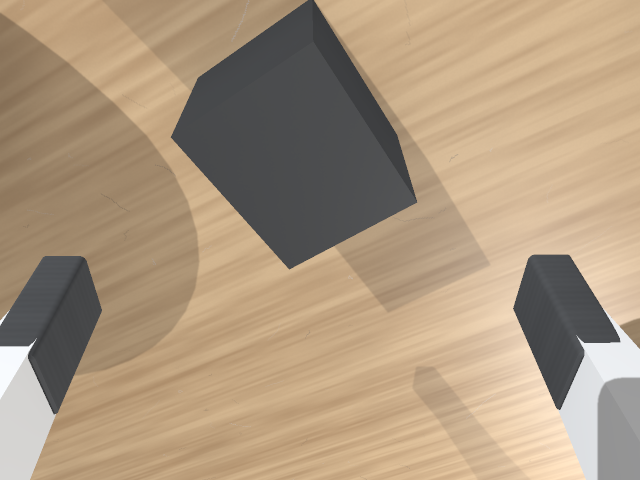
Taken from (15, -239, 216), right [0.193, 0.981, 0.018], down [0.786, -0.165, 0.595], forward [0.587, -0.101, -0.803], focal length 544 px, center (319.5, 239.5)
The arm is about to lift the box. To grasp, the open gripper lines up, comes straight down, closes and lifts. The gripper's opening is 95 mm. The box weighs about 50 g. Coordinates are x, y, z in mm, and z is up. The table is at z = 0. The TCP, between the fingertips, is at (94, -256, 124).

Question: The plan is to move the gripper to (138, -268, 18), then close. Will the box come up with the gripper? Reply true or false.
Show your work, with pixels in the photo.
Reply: Open fingertips: (189, 202) and (410, 202)
Their height above the table: 18 mm
Way in: clear.
The fingers overlap it by 36 mm from their tips.
They meet a corner or a slope.
That's too steep for friction to hold.
Answer: false
